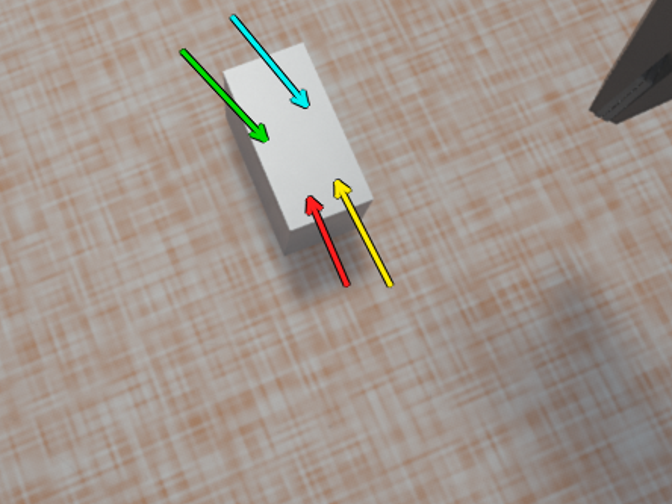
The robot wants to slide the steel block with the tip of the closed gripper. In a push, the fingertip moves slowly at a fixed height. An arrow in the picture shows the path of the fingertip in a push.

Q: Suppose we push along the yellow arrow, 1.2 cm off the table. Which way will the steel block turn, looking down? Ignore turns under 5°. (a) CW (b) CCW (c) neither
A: b
